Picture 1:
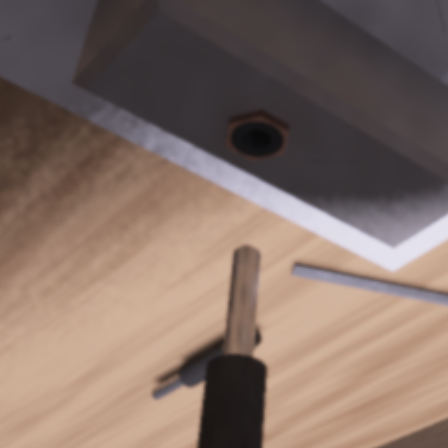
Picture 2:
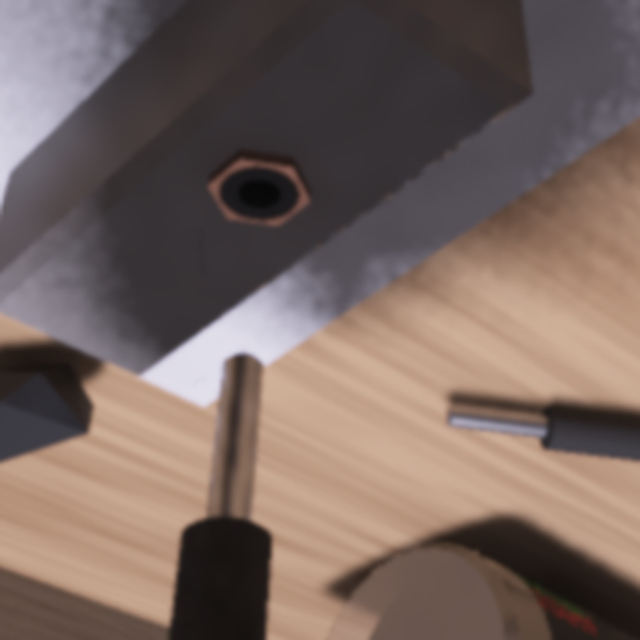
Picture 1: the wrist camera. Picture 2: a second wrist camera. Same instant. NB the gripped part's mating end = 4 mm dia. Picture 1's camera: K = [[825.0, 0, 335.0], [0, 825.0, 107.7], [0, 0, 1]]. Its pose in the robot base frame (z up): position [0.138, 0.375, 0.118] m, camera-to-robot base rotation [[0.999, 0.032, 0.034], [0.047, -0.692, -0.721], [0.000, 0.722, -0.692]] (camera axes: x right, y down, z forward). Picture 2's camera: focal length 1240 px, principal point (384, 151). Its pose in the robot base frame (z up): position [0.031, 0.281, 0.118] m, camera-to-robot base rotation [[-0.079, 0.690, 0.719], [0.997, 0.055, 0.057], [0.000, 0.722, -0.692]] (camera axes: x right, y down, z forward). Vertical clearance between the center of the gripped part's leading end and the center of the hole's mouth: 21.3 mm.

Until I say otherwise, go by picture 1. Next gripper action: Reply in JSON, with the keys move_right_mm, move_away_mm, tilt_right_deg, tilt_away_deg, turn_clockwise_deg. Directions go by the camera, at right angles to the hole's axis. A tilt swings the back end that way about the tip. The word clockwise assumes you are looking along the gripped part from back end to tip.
{"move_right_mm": 0.0, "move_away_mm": 0.0, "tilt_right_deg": 0, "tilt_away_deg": 0, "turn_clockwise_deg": 0}
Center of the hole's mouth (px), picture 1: (257, 139)
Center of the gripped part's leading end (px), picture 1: (247, 250)
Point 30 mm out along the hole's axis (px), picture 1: (242, 304)
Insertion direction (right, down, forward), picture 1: [0.00, -0.72, 0.69]
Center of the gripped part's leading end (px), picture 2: (243, 360)
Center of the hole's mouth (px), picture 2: (259, 193)
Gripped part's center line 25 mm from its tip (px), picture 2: (219, 619)
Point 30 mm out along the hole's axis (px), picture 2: (236, 441)
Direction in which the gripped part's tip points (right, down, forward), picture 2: [0.00, -0.72, 0.69]
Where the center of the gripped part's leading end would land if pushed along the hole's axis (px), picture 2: (259, 193)
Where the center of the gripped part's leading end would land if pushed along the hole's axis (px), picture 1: (257, 139)
